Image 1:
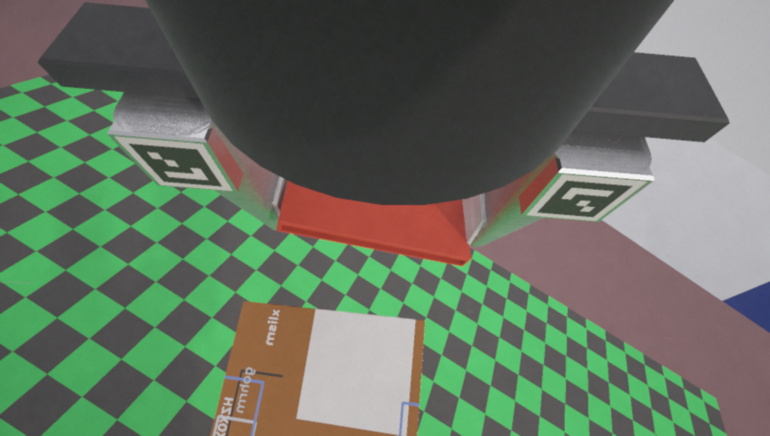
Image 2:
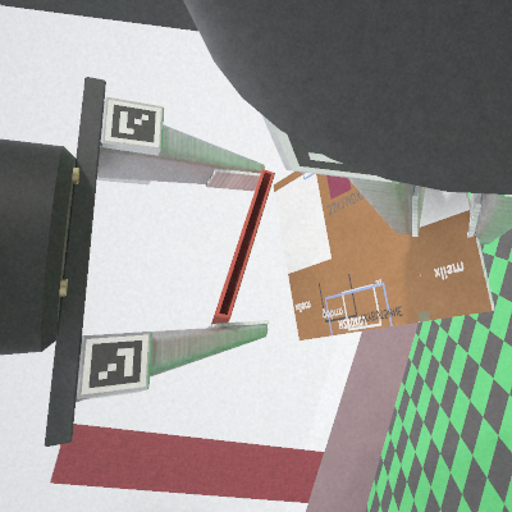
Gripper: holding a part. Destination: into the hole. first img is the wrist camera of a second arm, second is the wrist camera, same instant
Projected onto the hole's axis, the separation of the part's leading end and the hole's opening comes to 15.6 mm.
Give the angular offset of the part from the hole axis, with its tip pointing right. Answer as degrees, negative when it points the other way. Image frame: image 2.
-17

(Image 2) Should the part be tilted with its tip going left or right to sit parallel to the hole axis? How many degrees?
Right, 17°

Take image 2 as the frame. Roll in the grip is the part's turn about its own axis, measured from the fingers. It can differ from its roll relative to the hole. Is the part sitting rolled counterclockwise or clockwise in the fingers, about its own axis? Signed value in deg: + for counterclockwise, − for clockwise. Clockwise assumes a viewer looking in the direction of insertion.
26

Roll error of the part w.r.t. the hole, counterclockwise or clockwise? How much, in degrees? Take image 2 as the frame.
Counterclockwise, 25°

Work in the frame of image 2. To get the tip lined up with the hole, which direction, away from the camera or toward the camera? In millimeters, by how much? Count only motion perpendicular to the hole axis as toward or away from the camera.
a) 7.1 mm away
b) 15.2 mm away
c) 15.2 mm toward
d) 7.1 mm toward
a
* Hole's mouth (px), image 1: (379, 246)
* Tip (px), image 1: (331, 310)
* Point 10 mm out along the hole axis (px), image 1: (378, 277)
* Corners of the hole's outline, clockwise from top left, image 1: (281, 224), (466, 261), (461, 265), (280, 230)
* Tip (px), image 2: (286, 261)
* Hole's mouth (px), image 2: (247, 238)
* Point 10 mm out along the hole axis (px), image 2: (250, 229)
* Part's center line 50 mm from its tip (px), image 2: (372, 227)
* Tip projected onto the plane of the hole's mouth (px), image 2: (279, 272)
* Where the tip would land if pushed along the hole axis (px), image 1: (336, 262)

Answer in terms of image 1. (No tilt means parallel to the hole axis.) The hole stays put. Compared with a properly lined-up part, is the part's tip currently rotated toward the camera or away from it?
The tip is rotated 16° toward the camera.
